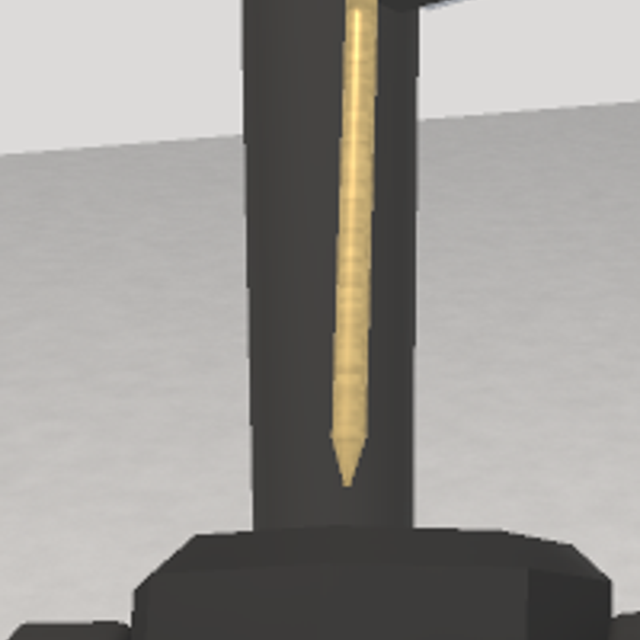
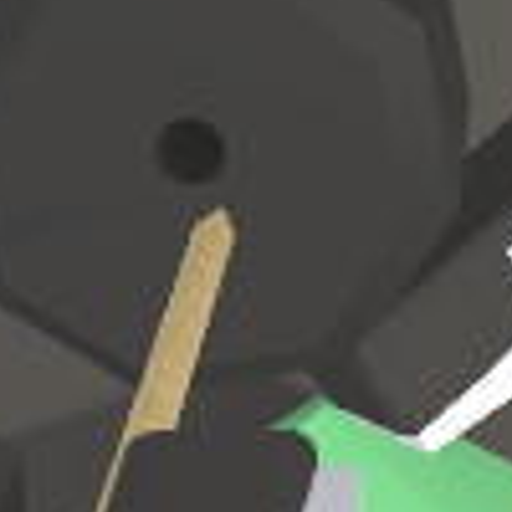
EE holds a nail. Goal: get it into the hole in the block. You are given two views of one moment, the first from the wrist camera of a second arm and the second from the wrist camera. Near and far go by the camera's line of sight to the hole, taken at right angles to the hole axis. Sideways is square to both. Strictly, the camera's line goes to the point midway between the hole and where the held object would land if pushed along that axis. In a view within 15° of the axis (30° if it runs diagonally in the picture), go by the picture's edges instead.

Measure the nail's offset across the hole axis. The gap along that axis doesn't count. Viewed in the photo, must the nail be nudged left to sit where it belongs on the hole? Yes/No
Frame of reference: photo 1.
No
